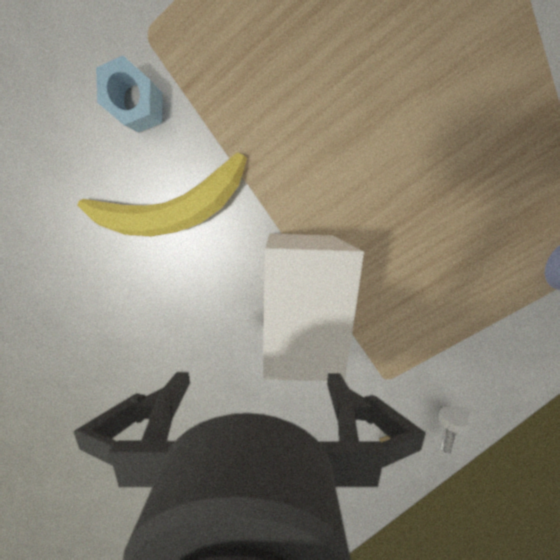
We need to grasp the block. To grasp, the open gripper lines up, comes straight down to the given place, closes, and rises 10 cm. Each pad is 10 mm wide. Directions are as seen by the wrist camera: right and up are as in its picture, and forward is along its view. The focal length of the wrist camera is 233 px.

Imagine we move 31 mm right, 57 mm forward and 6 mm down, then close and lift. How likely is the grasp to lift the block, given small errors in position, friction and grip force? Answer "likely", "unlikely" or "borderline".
borderline
